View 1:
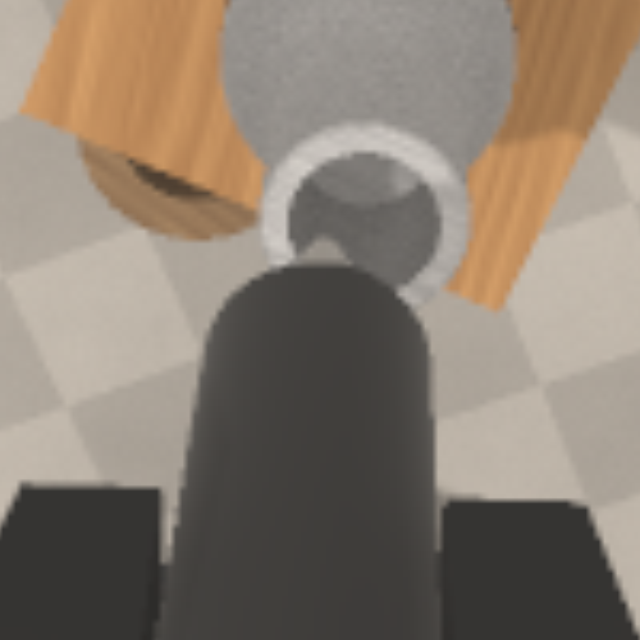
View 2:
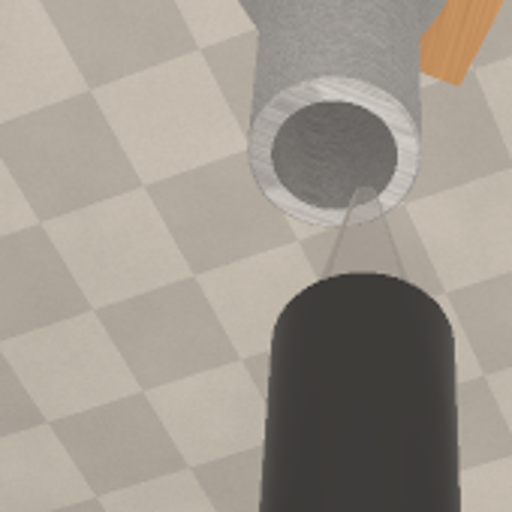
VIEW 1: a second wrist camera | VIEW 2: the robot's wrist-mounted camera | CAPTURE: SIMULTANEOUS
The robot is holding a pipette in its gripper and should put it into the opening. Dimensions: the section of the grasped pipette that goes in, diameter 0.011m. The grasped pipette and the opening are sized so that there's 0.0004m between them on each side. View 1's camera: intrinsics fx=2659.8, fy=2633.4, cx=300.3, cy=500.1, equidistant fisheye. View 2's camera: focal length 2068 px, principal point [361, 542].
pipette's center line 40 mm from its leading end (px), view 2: [360, 482]
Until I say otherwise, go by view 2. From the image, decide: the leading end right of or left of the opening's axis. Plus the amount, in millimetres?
right, 3.0 mm
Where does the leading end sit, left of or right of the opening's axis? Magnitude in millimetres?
right, 3.0 mm
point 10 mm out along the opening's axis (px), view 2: [332, 216]
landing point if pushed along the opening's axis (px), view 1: [325, 222]
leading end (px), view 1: [324, 251]
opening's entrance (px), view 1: [364, 225]
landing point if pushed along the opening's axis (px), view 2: [366, 157]
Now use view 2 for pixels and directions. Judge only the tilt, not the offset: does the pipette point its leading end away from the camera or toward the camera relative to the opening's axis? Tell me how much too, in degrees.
0°
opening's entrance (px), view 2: [334, 156]
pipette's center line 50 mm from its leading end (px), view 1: [305, 547]
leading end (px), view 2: [365, 196]
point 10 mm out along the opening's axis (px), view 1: [363, 269]
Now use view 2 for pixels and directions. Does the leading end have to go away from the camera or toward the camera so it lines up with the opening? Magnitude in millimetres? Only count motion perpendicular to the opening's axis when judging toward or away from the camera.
0.0 mm
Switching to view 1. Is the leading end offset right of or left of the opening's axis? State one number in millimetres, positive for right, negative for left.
-3.0
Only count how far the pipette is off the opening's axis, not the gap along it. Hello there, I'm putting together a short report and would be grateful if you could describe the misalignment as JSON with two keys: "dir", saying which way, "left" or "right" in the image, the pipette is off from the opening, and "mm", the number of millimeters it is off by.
{"dir": "left", "mm": 3.0}
